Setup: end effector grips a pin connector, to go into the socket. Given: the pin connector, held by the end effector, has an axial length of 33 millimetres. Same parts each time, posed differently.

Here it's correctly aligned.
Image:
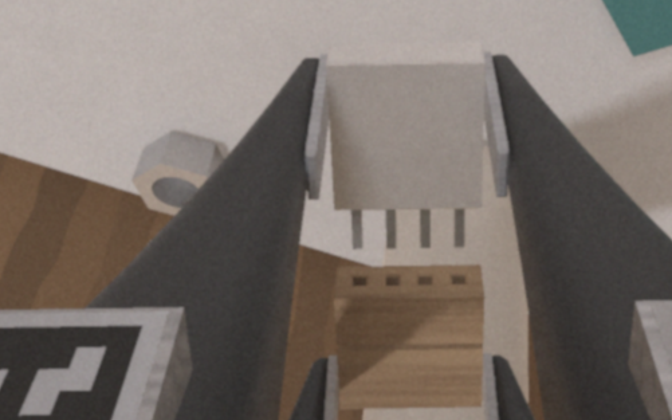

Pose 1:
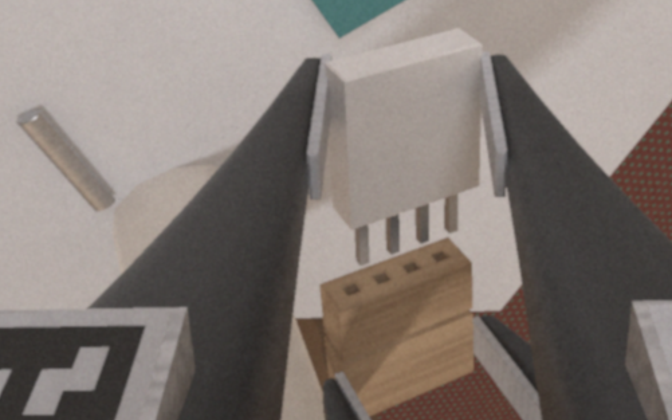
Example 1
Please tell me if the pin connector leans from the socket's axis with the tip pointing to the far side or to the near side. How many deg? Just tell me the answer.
0°

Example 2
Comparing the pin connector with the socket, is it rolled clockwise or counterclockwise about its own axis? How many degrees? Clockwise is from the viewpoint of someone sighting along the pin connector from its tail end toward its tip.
counterclockwise, 1°

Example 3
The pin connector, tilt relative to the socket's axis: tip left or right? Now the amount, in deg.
left, 2°
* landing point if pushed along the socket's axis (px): (409, 273)
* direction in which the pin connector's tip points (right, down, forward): [0.01, 0.90, 0.43]

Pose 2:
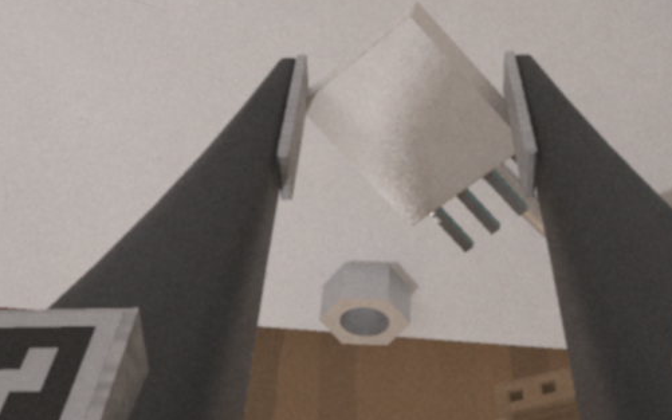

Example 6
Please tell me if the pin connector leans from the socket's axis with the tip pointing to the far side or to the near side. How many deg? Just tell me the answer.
near side, 9°

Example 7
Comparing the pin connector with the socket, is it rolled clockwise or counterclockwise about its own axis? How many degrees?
clockwise, 8°

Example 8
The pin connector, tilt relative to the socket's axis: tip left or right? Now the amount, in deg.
right, 23°
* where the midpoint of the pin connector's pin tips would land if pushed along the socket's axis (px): (563, 382)
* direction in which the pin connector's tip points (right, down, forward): [0.66, 0.73, 0.14]

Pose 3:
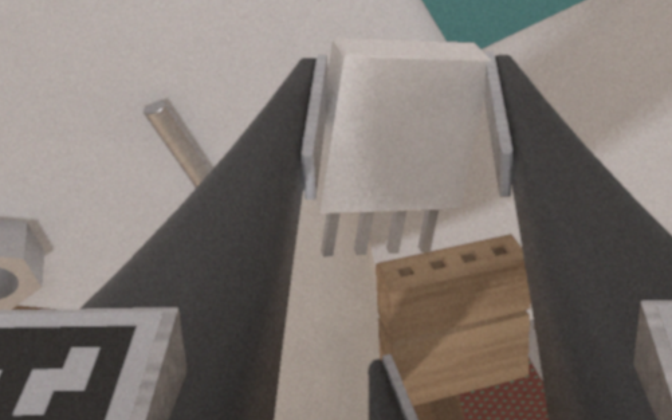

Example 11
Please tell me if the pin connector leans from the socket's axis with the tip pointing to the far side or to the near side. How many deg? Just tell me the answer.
near side, 3°

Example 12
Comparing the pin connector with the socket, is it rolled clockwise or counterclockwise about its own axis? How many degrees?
0°

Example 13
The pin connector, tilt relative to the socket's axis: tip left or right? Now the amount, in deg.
left, 11°
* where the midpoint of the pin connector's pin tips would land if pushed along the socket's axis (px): (377, 274)
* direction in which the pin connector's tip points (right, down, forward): [-0.16, 0.93, 0.34]

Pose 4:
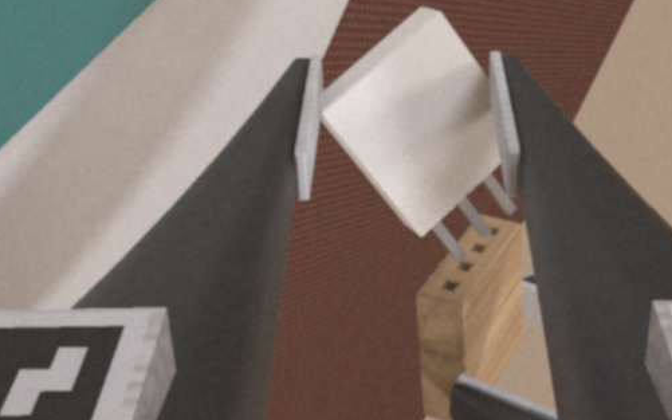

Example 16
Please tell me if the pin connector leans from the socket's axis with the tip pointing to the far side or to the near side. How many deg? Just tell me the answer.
far side, 3°

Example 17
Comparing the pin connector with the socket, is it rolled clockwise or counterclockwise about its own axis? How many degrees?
clockwise, 36°

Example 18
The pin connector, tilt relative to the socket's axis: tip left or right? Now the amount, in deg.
right, 30°
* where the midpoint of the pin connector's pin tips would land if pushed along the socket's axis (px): (499, 261)
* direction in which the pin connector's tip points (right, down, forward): [0.56, 0.76, 0.33]

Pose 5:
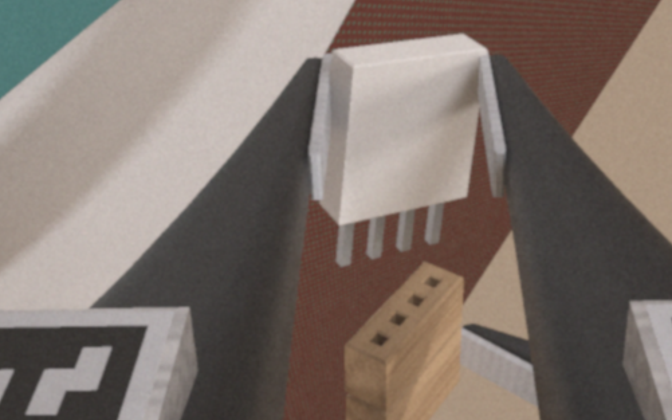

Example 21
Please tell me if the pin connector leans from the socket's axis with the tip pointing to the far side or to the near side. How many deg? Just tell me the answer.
near side, 6°

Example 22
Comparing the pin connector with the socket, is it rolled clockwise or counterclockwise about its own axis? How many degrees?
clockwise, 27°

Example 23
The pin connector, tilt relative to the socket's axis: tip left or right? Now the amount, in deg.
left, 5°
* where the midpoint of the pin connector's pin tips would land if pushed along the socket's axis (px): (388, 310)
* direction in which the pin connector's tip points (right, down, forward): [-0.10, 0.93, 0.35]
